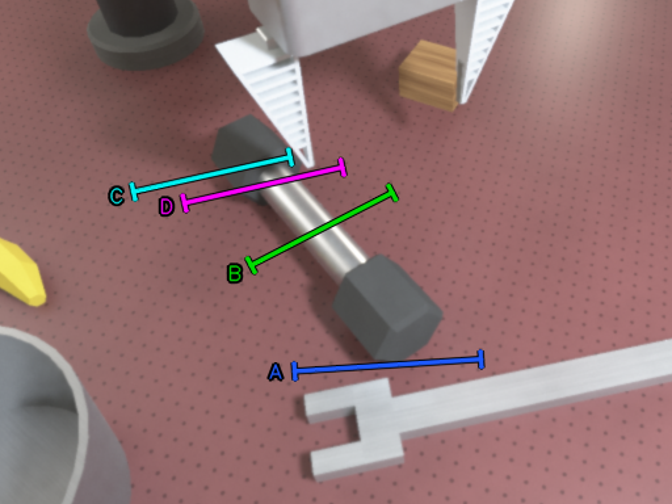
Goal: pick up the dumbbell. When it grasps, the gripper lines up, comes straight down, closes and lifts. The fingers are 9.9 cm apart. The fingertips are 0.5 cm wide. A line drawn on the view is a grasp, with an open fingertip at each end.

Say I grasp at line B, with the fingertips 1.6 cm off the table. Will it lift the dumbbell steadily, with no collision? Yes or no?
Yes
